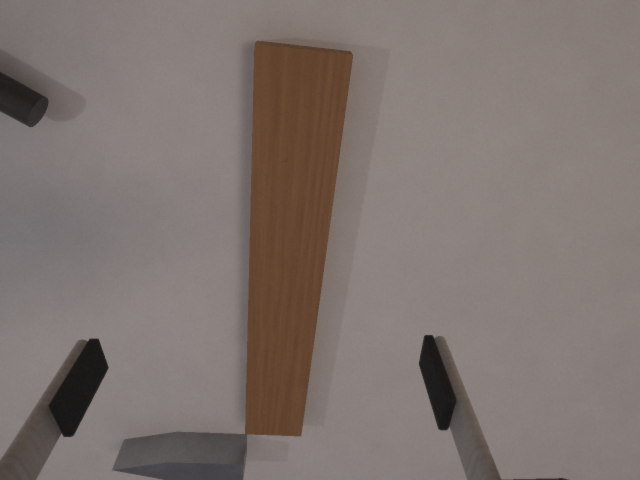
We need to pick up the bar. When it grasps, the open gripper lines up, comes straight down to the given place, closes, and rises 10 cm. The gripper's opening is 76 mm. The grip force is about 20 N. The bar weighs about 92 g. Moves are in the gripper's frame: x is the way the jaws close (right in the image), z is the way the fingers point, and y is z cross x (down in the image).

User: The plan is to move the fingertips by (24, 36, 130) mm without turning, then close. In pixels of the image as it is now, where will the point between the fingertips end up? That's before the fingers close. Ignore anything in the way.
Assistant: (330, 222)

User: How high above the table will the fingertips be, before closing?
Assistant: 9 mm

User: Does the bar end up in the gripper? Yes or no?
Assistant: No

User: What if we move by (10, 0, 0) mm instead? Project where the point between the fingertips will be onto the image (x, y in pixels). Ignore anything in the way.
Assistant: (307, 350)

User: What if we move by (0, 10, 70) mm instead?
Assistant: (280, 238)
